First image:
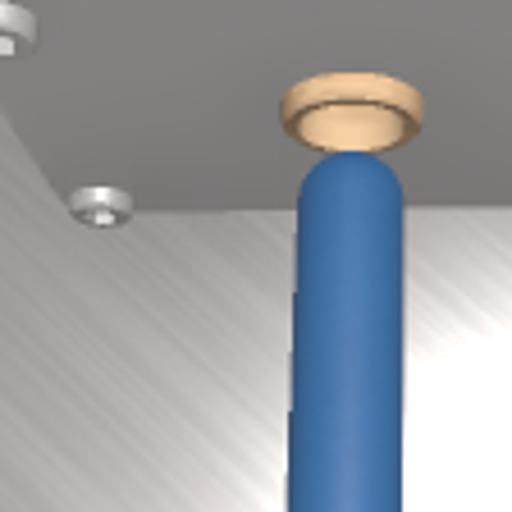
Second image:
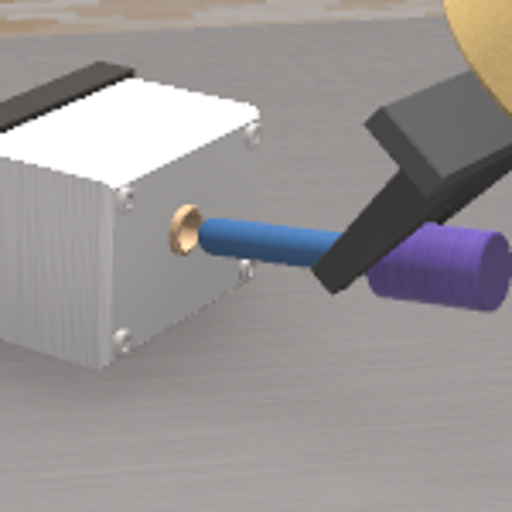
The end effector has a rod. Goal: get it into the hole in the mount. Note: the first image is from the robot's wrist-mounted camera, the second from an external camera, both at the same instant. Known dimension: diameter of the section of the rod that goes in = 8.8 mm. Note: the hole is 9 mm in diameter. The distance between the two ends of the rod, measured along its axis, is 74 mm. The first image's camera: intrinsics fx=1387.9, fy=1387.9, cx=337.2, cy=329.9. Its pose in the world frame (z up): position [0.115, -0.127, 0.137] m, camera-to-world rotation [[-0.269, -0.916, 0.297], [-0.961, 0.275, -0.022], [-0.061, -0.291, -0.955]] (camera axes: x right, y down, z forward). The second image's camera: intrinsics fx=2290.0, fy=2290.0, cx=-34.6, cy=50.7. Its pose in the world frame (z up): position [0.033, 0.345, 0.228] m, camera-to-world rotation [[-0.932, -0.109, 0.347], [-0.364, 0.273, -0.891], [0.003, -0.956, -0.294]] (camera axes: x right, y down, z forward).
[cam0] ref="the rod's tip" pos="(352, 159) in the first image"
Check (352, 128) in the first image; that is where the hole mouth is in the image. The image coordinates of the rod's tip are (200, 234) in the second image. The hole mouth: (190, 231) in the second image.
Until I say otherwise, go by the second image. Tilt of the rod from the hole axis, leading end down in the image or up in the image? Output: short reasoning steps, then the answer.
Leading end at (200, 234)
50 mm back along its center line: (395, 259)
If it were straight, that would be at (395, 286)
The difference has a component of 25.9 px up in the image
At about 4.59 px/mm, that's 25.9 / 4.59 = 5.6 mm
Its rear end leans asin(5.6 / 50) = 6° that way, so its leading end points down in the image
=> down
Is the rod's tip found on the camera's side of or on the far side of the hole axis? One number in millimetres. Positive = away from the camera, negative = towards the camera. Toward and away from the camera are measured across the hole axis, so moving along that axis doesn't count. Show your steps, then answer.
The second image: leading end at (200, 234), hole at (190, 231)
The first image: leading end at (352, 159), hole at (352, 128)
Let g be the gap along the axis, d the offset away from the second image's camera, and s the offset downward in the second image
s ≈ 0.1 mm
In the second image it looks 2.4 mm out along the axis: 0.87 g + 0.48 d = 2.4
In the first image it looks 0.0 mm across the axis (right is positive): 0.93 d - 0.37 s = 0.0
Solving: g = 2.7 mm, d = 0.0 mm
=> 0.0
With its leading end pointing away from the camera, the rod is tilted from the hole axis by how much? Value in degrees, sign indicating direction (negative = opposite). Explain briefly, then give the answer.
Leading end at (200, 234)
50 mm back along its center line: (395, 259)
If it were straight, that would be at (395, 286)
The difference has a component of 5.5 px towards the camera
At about 1.9 px/mm, that's 5.5 / 1.9 = 2.9 mm
Its rear end leans asin(2.9 / 50) = 3° that way, so its leading end points away from the camera
=> 3
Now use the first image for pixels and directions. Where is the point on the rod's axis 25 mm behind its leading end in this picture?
(346, 446)
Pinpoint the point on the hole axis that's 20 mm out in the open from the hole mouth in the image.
(350, 360)
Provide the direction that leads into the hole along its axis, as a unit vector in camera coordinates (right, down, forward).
[0.01, -0.96, 0.29]
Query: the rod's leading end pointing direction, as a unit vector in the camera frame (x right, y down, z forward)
[0.02, -0.91, 0.41]
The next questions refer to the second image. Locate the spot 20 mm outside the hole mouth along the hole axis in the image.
(265, 251)
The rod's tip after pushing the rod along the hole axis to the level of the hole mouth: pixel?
(190, 231)
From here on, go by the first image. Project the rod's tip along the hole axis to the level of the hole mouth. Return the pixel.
(352, 128)
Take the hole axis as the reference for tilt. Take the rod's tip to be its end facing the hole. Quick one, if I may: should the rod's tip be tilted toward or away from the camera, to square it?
Toward
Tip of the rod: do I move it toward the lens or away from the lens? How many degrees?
Toward the lens, 7°
